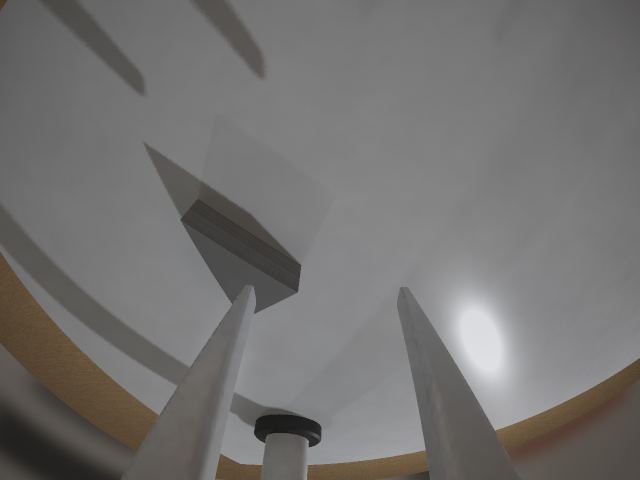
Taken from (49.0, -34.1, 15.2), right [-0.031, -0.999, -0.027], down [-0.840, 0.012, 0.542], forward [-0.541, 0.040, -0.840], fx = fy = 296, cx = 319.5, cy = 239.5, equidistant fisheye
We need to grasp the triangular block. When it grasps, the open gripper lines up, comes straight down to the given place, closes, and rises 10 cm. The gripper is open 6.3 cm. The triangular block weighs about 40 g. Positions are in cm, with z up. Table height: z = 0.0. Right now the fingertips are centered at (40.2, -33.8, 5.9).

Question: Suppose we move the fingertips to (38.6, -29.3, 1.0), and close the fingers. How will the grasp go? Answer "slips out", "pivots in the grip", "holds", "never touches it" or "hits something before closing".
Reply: holds

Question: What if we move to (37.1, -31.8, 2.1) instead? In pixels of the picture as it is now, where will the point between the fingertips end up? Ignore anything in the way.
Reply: (294, 289)

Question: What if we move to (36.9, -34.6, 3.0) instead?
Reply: (341, 301)

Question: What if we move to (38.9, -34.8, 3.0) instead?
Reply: (346, 276)

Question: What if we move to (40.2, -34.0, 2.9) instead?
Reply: (329, 255)
